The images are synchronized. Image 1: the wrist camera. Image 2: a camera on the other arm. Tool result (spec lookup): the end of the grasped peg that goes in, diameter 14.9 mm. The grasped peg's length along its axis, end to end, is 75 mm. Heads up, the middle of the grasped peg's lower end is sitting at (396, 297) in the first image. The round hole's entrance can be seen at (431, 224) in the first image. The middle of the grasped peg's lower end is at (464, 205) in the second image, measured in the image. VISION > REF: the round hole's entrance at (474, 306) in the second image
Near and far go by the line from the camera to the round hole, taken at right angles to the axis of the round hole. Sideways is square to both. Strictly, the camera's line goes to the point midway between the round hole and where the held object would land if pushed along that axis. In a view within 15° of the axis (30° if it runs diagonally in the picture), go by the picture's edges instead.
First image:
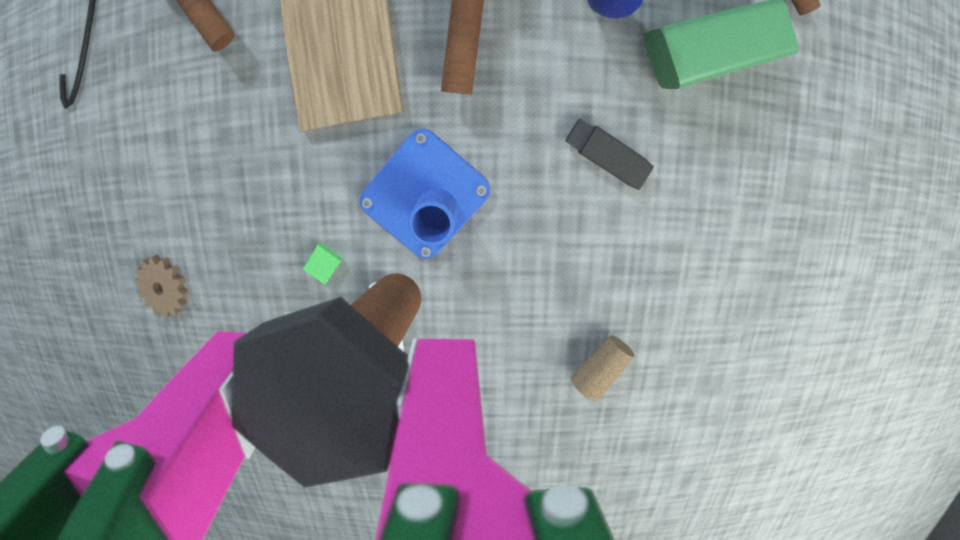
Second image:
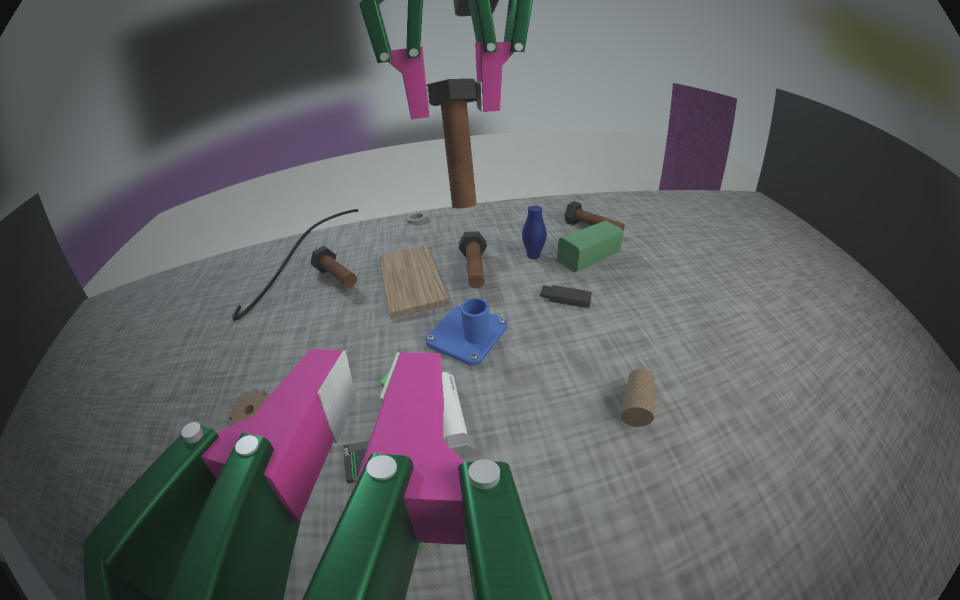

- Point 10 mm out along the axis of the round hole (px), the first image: (428, 230)
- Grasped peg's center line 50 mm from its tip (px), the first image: (350, 355)
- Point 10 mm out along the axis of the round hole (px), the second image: (473, 295)
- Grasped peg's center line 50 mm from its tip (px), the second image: (455, 123)
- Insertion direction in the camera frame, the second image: [0.05, 0.78, 0.63]
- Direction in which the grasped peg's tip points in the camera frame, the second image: [0.09, 0.88, 0.46]
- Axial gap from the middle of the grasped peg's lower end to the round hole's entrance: 0.080 m
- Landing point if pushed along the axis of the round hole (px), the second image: (472, 306)
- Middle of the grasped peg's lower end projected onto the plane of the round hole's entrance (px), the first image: (427, 224)
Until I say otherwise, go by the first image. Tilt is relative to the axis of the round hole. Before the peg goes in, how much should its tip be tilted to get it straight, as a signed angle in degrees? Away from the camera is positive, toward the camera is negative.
-10°
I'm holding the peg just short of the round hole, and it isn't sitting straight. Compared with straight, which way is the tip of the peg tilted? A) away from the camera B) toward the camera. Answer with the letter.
A
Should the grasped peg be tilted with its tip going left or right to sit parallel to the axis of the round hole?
Left
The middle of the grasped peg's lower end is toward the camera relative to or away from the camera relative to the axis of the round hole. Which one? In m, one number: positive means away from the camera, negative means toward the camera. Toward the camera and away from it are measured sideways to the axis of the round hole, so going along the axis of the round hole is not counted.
+0.001
